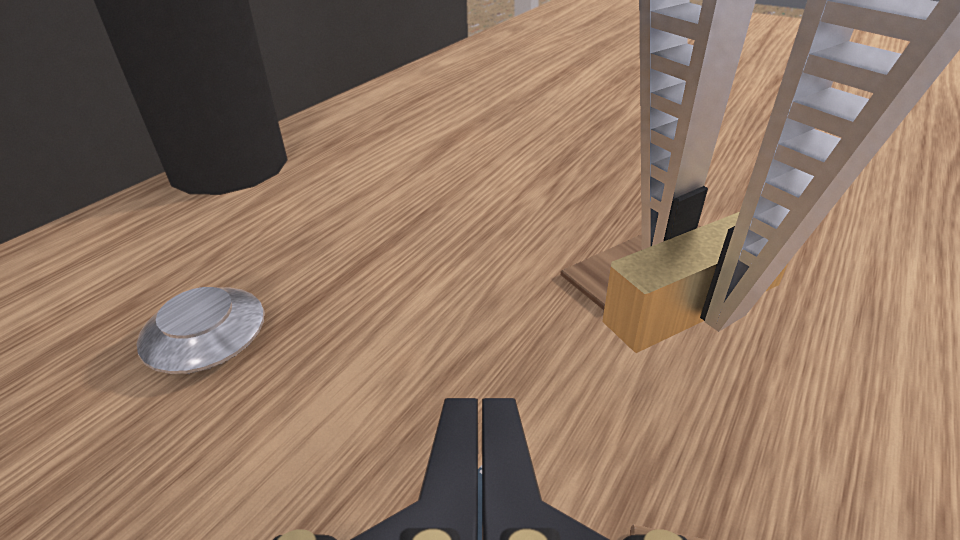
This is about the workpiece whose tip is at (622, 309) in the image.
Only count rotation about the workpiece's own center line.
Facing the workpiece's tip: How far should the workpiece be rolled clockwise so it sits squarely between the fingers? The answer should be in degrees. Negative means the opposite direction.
1
